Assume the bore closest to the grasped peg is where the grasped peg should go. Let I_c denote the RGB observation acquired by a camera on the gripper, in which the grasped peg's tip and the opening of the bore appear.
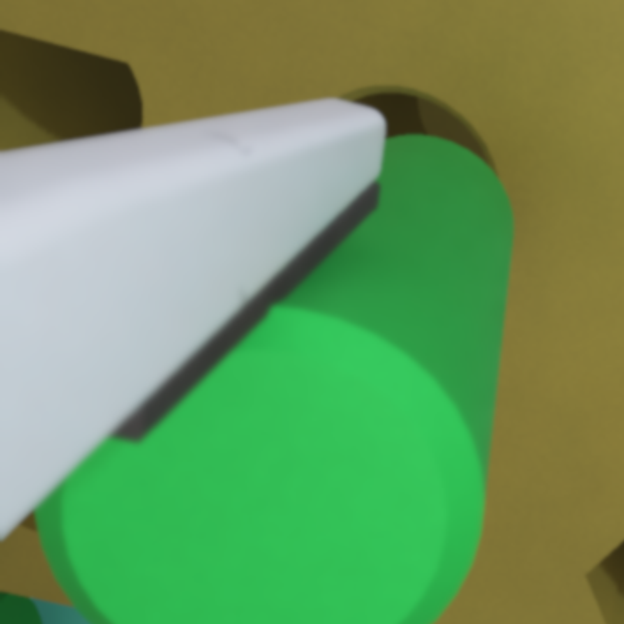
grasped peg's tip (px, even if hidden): (422, 223)
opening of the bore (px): (400, 183)
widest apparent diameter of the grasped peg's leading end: 157 px
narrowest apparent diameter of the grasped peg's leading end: 145 px
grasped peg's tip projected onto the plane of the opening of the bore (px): (449, 197)
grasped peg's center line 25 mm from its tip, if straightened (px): (348, 293)
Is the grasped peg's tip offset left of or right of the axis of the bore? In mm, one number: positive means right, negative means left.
+7
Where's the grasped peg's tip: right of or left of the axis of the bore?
right
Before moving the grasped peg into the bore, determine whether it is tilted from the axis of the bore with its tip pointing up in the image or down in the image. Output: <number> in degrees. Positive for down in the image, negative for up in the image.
+9
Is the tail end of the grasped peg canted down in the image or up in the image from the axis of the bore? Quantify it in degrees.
9 degrees up
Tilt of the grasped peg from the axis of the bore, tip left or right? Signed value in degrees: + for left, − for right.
+15
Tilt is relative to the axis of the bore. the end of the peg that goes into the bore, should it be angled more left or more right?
right
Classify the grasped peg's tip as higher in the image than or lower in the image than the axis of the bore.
lower
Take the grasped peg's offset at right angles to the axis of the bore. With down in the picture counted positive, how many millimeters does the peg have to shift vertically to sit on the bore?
-2 mm
